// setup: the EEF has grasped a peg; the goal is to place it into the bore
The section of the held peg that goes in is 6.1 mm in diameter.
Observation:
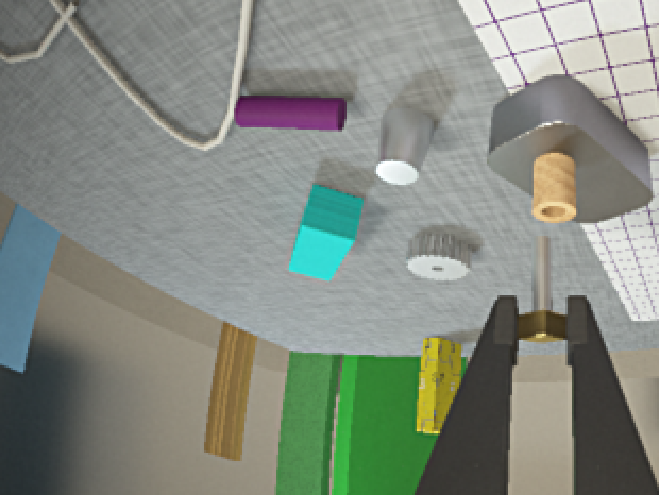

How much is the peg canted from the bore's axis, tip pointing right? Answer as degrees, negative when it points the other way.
-1

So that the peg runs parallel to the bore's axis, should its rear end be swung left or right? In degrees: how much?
Left, 1°

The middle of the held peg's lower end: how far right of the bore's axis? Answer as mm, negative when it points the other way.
-3.8

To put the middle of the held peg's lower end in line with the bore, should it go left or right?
Right

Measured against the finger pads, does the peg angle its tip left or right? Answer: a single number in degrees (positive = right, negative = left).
-1

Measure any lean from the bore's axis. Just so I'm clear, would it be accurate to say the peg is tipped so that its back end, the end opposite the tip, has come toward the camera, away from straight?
No

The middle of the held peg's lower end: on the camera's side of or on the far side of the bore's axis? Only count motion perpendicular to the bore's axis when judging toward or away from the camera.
Far side
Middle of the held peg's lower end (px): (541, 239)
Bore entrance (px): (554, 212)
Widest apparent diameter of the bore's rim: 24 px
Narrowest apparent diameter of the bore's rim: 12 px
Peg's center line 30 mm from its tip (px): (542, 333)
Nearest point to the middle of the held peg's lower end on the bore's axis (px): (554, 218)
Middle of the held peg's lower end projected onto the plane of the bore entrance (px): (541, 233)
